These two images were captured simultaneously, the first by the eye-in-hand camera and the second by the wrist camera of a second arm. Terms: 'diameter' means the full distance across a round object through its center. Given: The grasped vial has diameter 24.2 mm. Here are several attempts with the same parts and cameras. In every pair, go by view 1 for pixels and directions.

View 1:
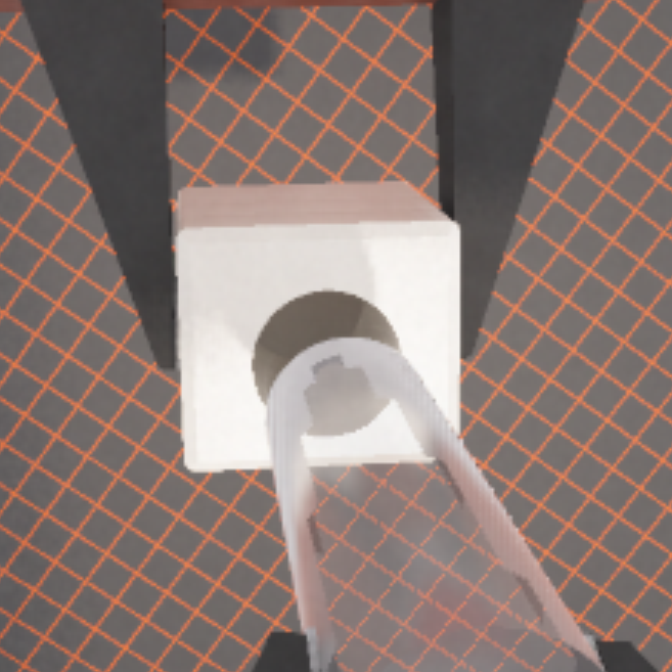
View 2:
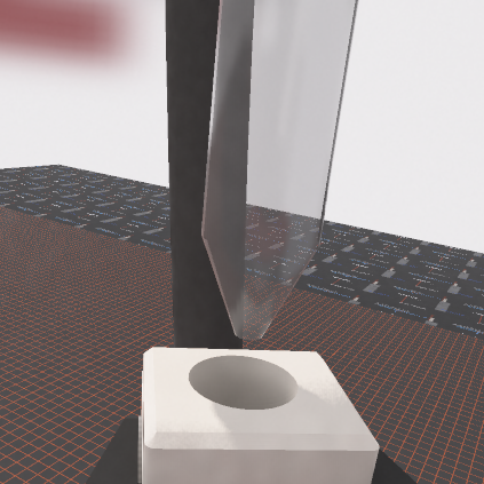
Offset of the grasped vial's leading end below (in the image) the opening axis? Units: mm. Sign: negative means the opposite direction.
0

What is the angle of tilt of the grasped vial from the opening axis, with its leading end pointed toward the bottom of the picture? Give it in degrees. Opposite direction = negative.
0

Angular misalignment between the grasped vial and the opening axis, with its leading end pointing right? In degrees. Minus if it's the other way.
0

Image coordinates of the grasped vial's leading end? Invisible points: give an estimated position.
(334, 381)

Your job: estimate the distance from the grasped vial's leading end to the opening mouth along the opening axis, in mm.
11 mm

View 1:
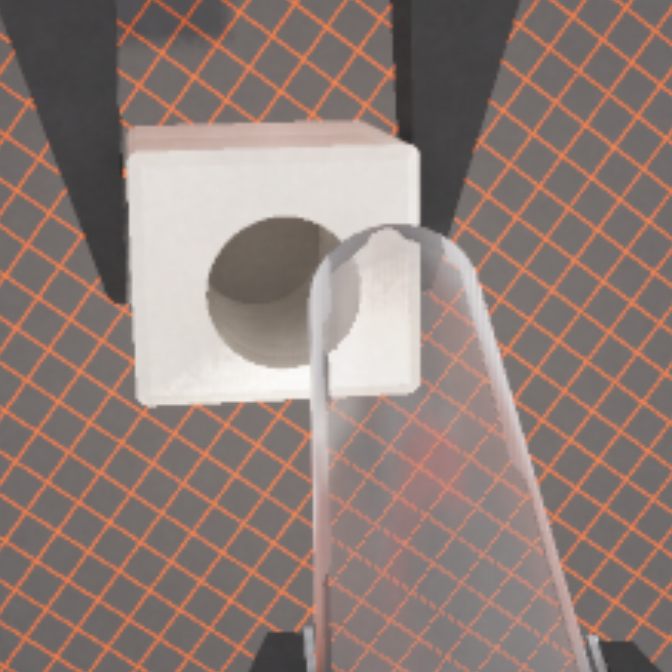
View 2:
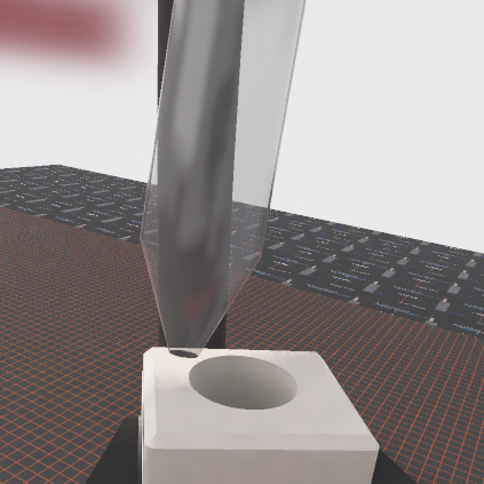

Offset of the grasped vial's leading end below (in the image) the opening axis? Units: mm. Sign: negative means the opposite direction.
-9

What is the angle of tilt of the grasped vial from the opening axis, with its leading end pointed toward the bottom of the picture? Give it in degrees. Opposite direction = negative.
-13

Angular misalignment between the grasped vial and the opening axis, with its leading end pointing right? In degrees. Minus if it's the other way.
6

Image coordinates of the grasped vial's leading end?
(386, 247)

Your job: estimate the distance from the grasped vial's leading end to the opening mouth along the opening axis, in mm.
10 mm

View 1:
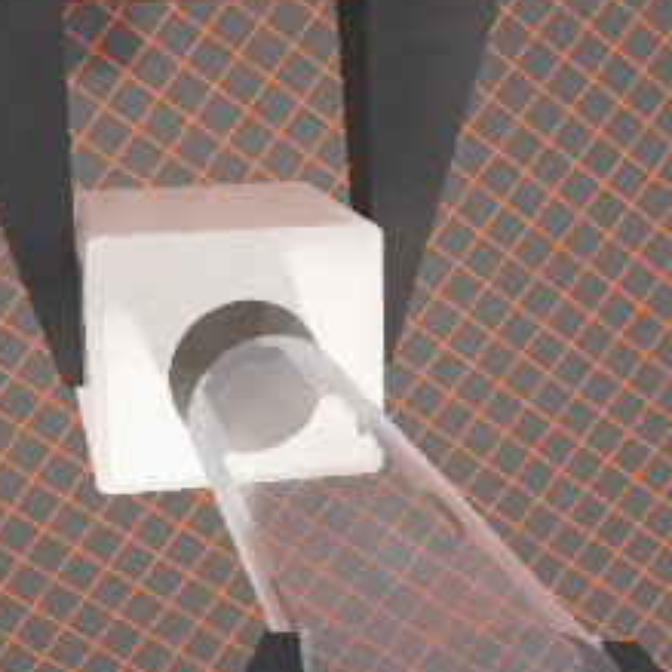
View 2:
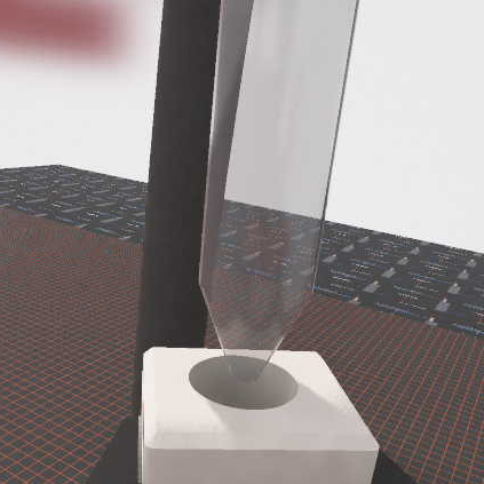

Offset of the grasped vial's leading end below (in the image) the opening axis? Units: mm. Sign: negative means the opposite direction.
0

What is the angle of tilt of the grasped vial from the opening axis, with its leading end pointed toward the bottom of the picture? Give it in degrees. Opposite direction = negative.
0

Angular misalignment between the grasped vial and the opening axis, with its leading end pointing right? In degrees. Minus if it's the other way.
0

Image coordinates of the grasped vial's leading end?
(247, 379)

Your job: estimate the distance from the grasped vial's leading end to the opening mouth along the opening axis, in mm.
1 mm

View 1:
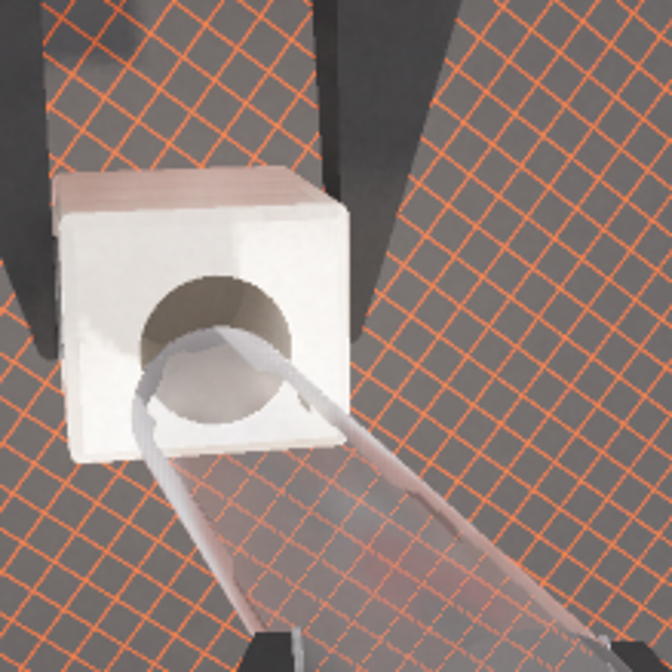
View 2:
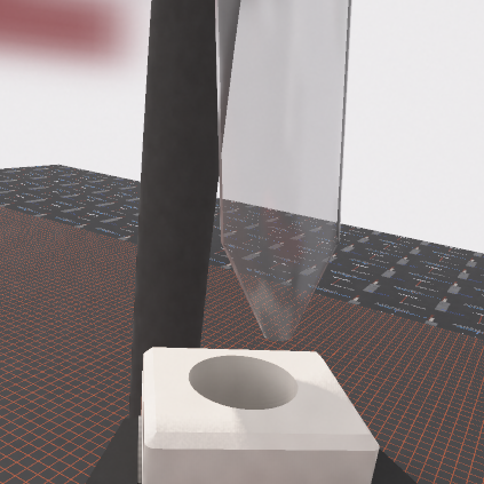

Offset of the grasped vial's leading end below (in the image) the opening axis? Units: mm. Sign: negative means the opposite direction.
0

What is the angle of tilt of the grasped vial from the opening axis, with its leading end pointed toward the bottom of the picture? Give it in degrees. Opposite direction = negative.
-1

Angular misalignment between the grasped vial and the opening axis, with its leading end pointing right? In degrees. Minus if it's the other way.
-6

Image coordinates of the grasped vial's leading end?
(182, 370)

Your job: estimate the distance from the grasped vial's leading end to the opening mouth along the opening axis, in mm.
11 mm

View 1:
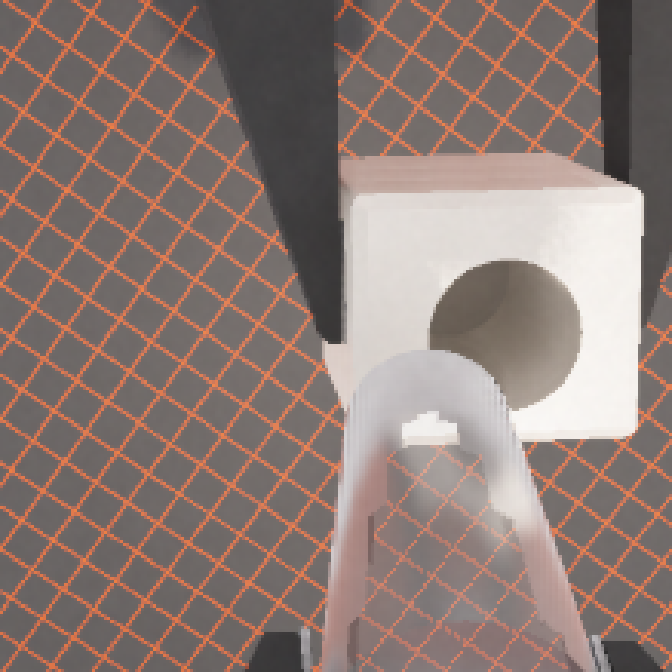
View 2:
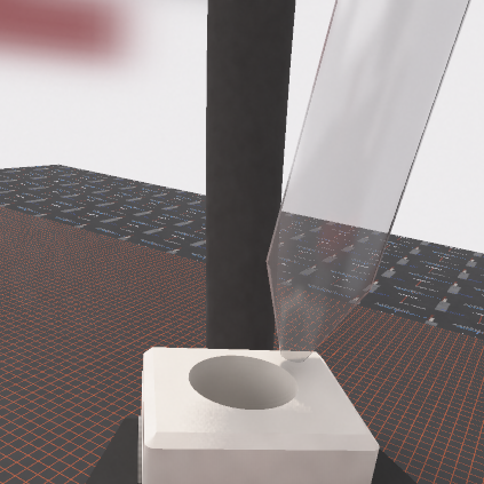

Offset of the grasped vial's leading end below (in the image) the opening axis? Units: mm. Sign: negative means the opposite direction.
9

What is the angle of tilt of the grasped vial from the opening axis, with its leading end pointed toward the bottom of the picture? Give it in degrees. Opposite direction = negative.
1

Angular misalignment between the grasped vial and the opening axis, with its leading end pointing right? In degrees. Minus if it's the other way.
7

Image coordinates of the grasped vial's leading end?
(423, 395)

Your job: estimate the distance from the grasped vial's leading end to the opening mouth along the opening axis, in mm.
2 mm

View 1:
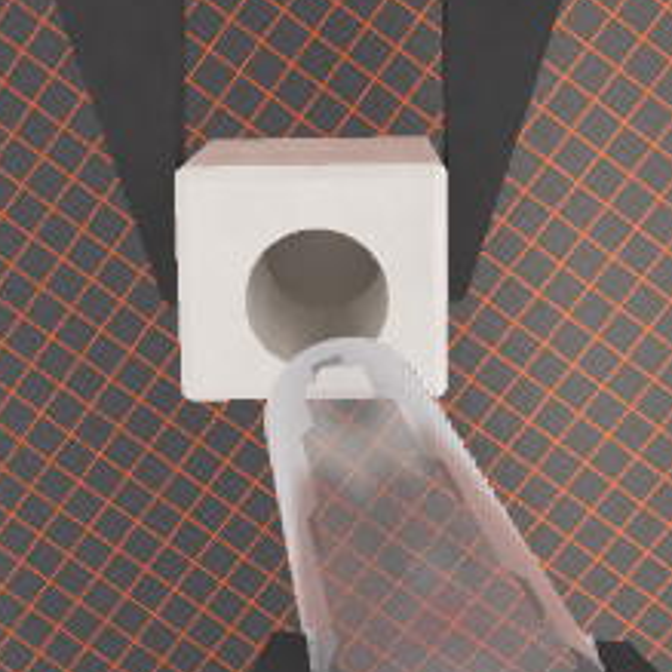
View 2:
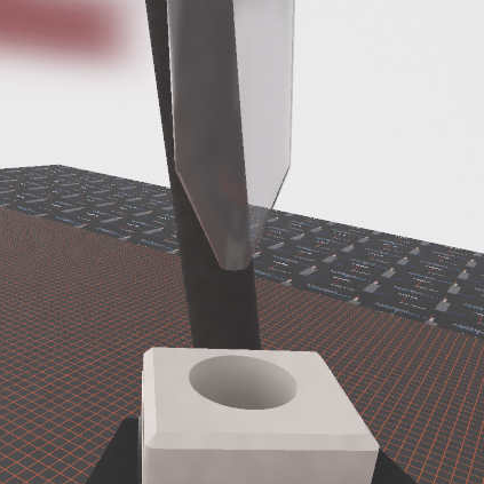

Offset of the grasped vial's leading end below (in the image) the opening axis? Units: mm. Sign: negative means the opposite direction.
8

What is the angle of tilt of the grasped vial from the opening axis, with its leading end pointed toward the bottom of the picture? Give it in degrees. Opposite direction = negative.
0

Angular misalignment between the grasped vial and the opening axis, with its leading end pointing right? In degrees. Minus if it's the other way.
-6

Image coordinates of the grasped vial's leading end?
(334, 381)

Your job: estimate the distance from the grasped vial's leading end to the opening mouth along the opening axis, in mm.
24 mm
